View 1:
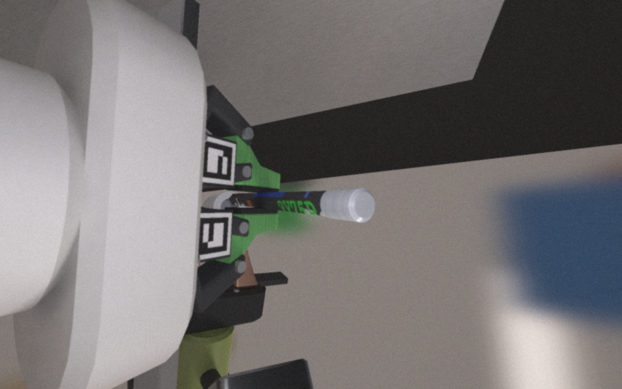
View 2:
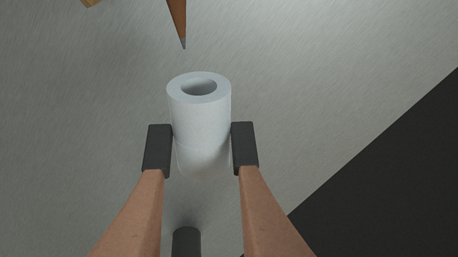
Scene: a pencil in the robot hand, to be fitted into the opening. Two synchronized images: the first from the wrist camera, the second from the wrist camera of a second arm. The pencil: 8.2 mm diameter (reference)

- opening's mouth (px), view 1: [229, 207]
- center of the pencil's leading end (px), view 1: [228, 198]
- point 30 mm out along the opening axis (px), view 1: [243, 206]
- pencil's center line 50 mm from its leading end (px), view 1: [249, 199]
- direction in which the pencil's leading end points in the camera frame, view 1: [-0.50, 0.00, 0.87]
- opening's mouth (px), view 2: [199, 86]
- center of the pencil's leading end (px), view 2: [184, 48]
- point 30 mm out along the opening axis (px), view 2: [193, 1]
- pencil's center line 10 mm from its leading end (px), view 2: [179, 21]
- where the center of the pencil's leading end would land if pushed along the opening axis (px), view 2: [187, 79]
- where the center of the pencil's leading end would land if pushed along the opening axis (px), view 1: [224, 199]
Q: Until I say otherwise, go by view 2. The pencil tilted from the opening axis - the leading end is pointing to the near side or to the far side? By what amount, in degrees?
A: far side, 4 degrees
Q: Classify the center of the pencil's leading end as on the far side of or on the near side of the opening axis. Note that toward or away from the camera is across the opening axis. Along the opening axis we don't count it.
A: far side
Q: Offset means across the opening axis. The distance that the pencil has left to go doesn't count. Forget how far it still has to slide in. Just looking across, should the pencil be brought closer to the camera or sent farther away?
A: closer
